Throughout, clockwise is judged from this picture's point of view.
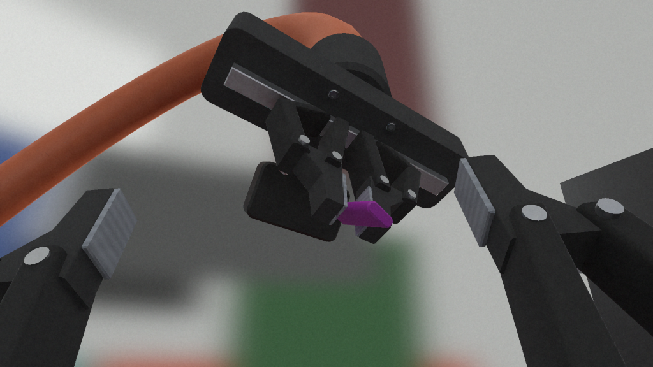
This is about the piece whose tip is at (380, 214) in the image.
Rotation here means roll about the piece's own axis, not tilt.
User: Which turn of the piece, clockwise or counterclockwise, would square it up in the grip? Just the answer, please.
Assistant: Counterclockwise
